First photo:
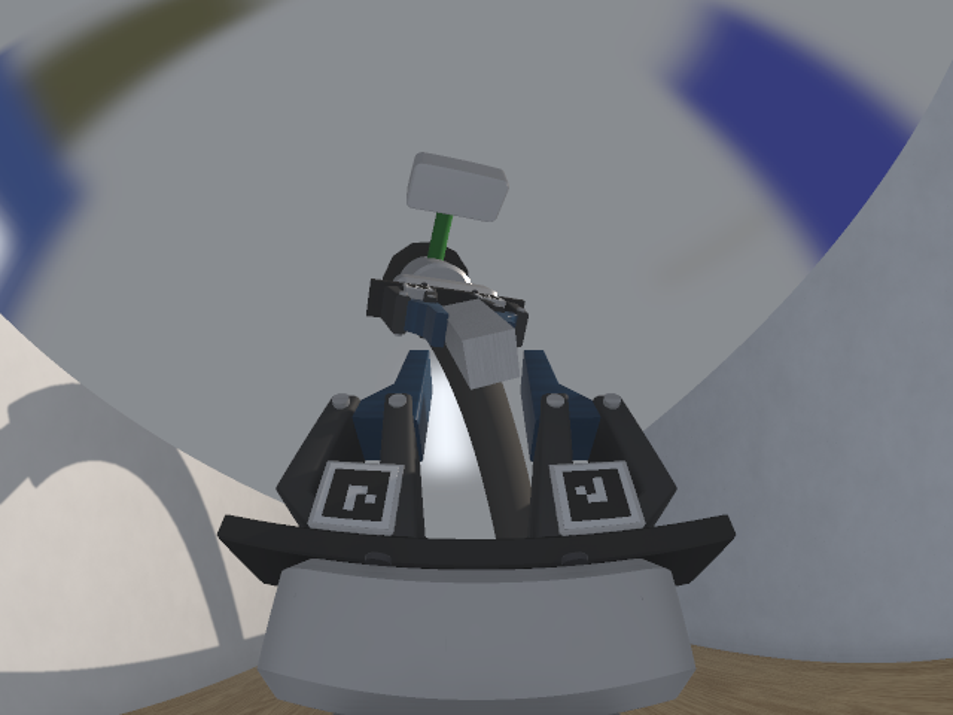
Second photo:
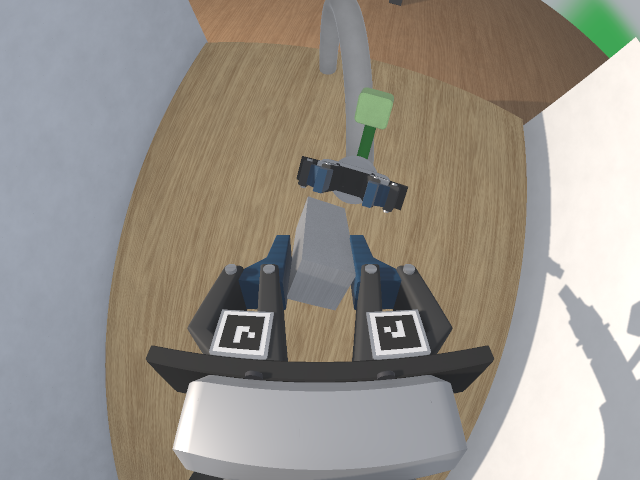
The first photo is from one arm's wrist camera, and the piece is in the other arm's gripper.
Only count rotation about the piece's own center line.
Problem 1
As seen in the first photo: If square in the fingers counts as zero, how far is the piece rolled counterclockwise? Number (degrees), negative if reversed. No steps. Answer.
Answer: 20
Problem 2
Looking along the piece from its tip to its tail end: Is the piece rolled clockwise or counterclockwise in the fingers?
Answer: Counterclockwise
